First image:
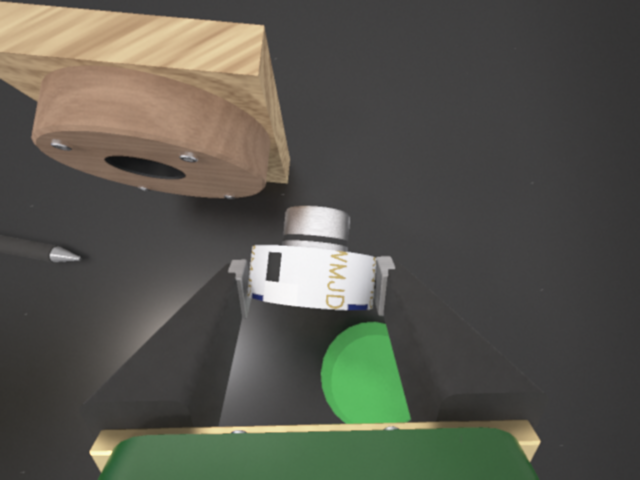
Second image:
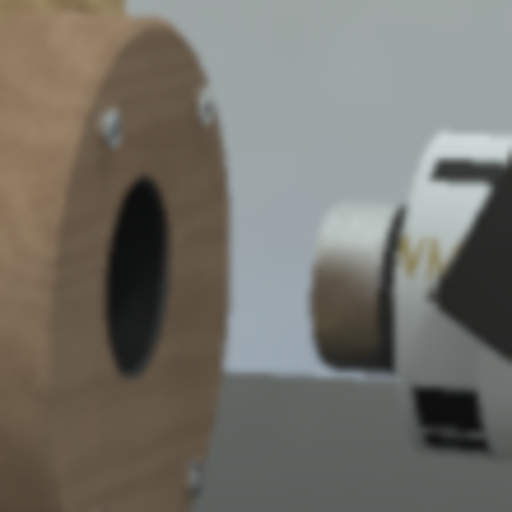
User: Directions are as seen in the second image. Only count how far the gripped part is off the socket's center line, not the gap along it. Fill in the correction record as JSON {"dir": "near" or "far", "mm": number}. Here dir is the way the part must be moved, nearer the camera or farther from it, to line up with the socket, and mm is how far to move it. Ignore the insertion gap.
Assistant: {"dir": "near", "mm": 74.1}
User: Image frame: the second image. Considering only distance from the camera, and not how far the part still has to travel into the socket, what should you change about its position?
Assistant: Move it closer to the camera
